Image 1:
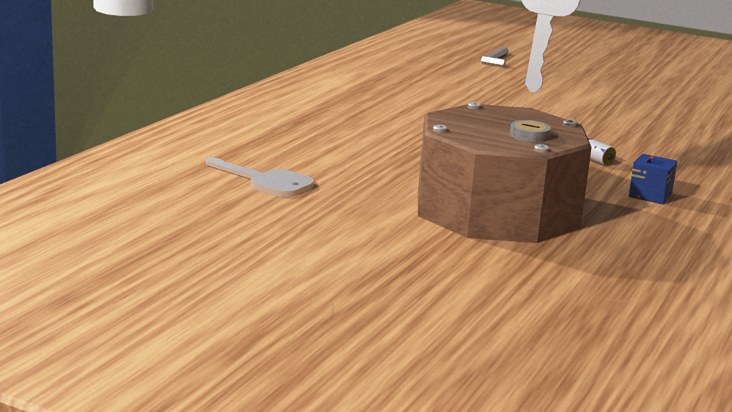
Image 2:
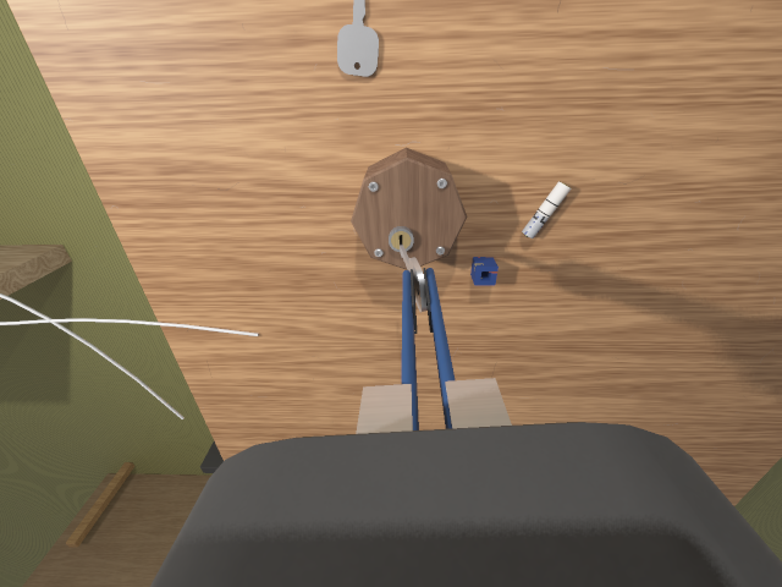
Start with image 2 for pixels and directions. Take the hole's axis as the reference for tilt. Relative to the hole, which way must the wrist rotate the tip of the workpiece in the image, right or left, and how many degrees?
Right, 11 degrees

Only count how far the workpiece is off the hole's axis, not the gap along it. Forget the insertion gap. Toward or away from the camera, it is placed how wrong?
Too much toward the camera

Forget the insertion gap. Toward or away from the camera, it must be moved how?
Away from the camera
